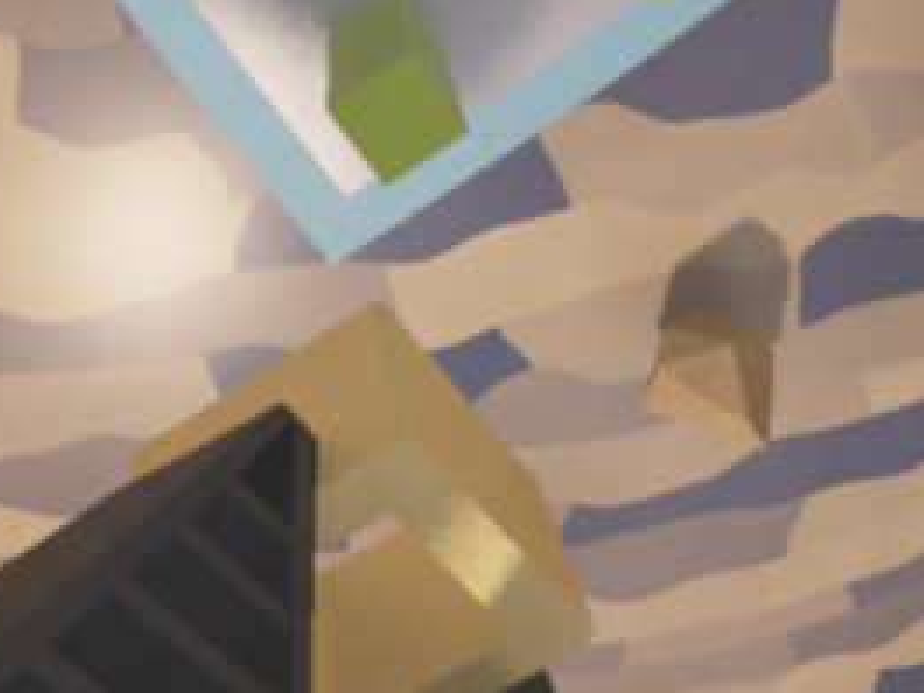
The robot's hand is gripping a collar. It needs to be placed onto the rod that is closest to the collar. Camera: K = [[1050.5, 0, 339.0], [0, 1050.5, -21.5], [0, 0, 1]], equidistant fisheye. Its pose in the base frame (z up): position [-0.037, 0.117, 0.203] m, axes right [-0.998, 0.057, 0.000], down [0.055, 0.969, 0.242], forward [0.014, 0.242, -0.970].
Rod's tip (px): [398, 121]
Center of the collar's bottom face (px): [341, 476]
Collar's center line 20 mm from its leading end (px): [359, 622]
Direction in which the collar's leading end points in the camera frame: [-0.07, -0.18, 0.98]
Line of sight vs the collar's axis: 38°
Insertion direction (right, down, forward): [0.00, -0.24, 0.97]
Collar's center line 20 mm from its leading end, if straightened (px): [341, 632]
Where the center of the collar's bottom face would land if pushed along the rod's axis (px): [340, 209]

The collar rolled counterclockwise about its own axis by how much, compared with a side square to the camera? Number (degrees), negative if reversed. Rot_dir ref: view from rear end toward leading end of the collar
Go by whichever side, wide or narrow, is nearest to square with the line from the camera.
31

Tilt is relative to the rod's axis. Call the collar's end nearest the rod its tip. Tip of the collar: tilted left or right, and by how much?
Left by 4°

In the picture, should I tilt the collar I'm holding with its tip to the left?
No

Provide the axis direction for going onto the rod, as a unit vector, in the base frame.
[0.00, 0.00, -1.00]

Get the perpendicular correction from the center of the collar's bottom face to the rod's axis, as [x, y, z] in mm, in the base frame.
[-8.8, -13.1, 0.0]

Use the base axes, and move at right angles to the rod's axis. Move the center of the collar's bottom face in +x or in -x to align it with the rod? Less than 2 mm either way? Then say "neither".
-x

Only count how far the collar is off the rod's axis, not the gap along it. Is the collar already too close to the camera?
No

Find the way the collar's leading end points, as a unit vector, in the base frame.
[0.07, 0.05, -1.00]

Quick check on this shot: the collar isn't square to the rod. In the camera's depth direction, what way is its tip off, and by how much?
Away from the camera, 3°

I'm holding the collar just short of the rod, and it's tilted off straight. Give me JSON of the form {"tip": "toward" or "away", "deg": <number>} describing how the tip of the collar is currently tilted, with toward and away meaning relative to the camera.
{"tip": "away", "deg": 3}

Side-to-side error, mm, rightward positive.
-8.9 mm
